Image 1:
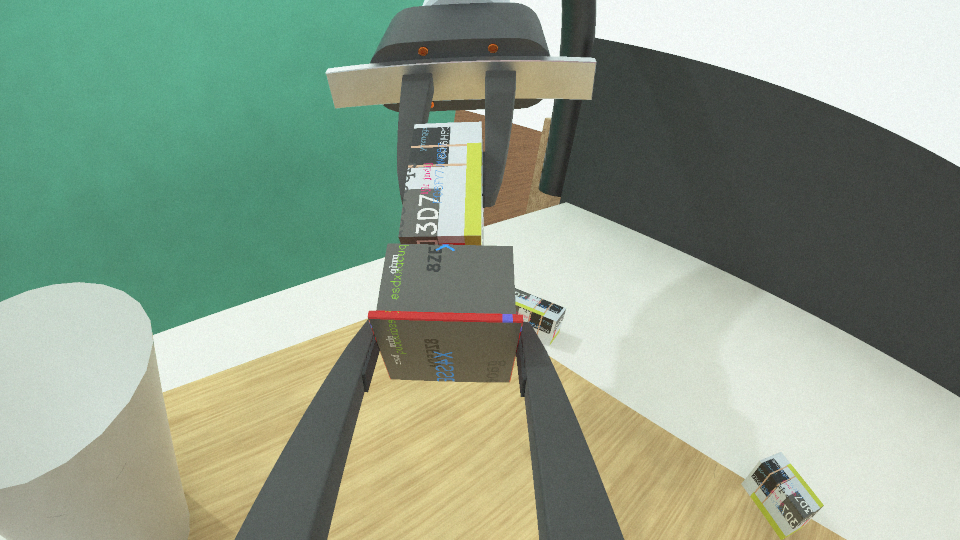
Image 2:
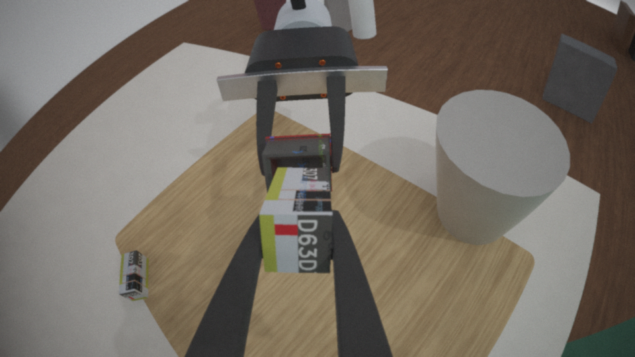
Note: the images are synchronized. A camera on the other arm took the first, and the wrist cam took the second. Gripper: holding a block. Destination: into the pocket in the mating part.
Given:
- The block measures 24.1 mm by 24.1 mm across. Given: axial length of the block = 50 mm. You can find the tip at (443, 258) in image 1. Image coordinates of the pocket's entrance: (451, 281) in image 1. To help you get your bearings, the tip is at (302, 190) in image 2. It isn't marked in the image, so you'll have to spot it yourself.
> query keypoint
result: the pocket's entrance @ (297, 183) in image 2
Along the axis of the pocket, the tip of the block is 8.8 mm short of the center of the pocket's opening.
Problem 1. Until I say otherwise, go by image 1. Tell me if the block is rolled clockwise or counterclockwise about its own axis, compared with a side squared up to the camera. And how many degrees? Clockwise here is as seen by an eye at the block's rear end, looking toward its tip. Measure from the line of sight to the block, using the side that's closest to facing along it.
Clockwise, 8°

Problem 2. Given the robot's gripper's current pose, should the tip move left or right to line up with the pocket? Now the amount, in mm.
Right, 2.8 mm

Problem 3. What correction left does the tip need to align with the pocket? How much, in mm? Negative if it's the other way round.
-2.8

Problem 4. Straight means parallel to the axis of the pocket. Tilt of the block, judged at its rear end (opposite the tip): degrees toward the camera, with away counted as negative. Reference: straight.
7°

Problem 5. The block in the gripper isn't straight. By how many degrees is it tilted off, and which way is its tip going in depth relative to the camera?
7°, tip away from the camera

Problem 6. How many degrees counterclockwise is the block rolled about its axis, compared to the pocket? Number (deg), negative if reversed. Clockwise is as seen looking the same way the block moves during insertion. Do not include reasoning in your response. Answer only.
-4

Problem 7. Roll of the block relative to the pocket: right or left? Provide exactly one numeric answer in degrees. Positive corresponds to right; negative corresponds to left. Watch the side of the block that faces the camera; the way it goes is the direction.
-4

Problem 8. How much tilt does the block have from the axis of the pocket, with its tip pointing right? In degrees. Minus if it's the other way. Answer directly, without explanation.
+1
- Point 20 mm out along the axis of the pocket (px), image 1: (454, 232)
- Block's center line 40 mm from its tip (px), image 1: (449, 165)
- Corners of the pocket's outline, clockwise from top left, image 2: (269, 161), (322, 158), (324, 203), (275, 205)
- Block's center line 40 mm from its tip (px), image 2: (297, 231)
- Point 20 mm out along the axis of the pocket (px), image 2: (295, 203)
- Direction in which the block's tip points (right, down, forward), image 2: [0.00, -0.34, 0.94]
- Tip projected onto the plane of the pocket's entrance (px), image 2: (303, 182)
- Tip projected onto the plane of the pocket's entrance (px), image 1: (441, 281)
